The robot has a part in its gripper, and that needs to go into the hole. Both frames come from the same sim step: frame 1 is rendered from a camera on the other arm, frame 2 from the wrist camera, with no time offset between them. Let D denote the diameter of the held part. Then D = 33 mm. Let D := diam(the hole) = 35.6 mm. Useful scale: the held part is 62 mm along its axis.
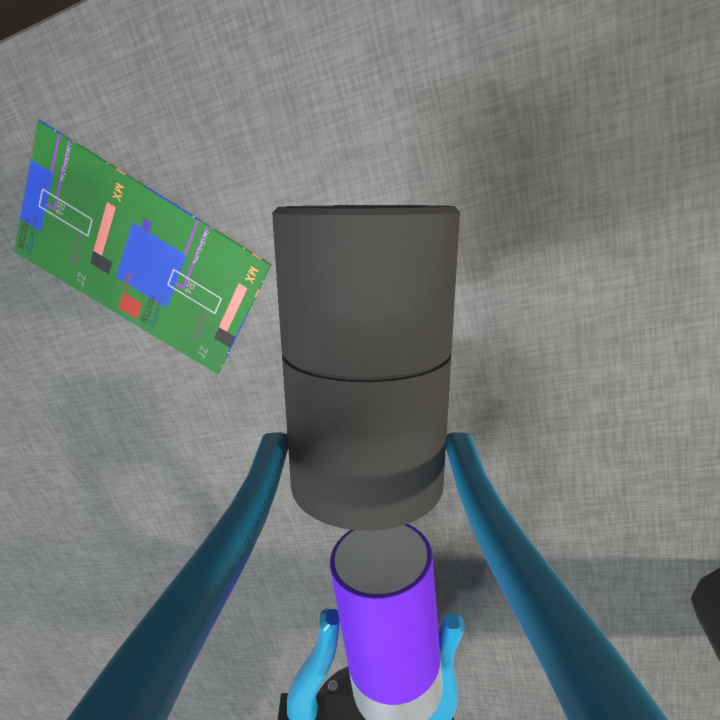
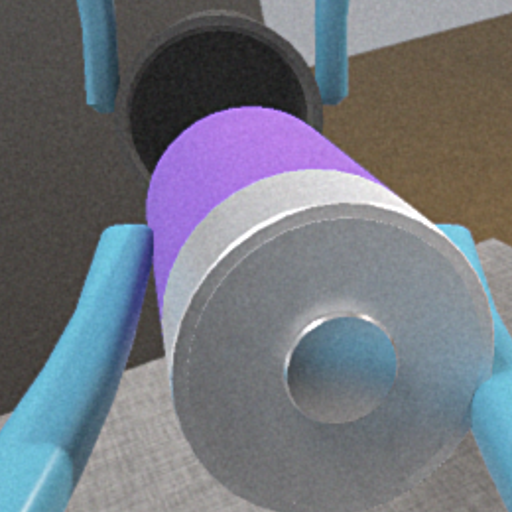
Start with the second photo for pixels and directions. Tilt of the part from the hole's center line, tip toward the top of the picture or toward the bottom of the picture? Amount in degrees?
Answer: Up, 2°
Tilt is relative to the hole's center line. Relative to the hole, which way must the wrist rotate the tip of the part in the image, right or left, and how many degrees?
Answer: Right, 6 degrees
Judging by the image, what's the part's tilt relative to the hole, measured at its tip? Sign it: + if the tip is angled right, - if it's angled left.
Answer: -6°
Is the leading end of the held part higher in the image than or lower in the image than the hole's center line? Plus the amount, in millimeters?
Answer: Lower, 9.5 mm
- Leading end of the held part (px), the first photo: (380, 554)
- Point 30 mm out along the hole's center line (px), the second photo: (220, 144)
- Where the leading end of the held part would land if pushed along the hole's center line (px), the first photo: (381, 460)
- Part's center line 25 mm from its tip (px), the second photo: (275, 252)
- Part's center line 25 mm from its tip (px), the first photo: (388, 611)
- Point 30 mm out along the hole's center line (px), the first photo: (367, 565)
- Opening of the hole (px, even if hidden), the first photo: (367, 478)
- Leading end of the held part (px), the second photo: (248, 206)
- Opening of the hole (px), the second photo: (219, 120)
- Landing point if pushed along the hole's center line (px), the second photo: (242, 166)
